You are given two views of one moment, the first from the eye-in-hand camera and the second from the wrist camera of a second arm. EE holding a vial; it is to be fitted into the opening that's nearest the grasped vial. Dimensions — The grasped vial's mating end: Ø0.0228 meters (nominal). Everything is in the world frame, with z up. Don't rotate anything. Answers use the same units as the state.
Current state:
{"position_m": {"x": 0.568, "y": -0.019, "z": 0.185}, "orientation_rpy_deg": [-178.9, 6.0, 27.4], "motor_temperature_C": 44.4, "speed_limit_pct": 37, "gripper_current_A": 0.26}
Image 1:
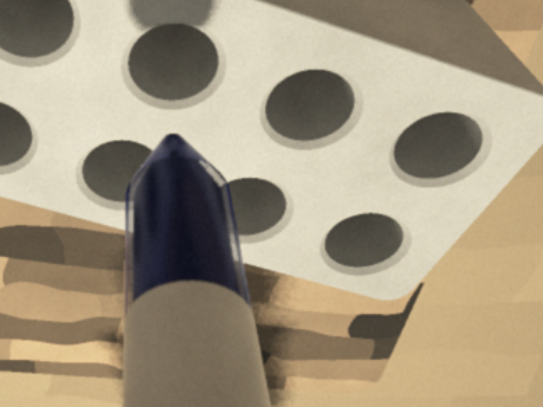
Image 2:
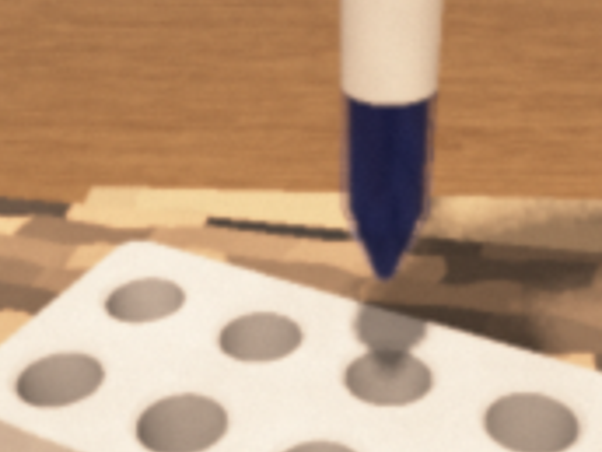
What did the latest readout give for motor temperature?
44.4 C

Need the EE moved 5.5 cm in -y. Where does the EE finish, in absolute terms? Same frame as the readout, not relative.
{"x": 0.568, "y": -0.074, "z": 0.185}
